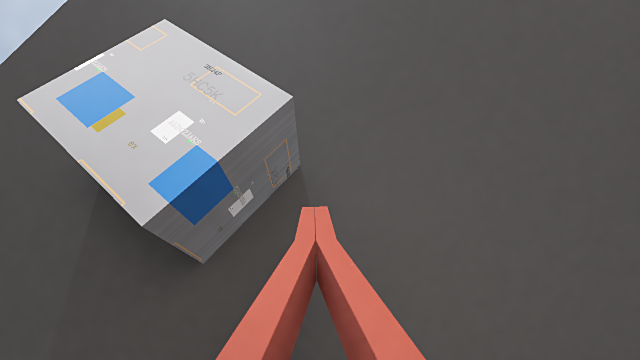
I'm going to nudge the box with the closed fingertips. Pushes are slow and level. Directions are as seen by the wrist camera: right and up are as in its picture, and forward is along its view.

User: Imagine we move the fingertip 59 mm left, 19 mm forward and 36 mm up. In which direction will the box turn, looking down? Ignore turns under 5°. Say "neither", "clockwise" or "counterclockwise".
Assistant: neither

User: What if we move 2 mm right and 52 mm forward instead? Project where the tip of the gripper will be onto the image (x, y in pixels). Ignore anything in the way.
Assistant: [318, 212]

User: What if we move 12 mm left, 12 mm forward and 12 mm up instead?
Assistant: [293, 197]

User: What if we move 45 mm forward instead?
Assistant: [316, 213]

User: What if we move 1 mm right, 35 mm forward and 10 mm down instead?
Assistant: [317, 231]

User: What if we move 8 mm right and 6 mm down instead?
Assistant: [330, 236]

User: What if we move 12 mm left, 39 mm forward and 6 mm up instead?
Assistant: [297, 204]

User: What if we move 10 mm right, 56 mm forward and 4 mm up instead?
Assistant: [331, 205]

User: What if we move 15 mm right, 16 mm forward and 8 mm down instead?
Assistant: [343, 235]
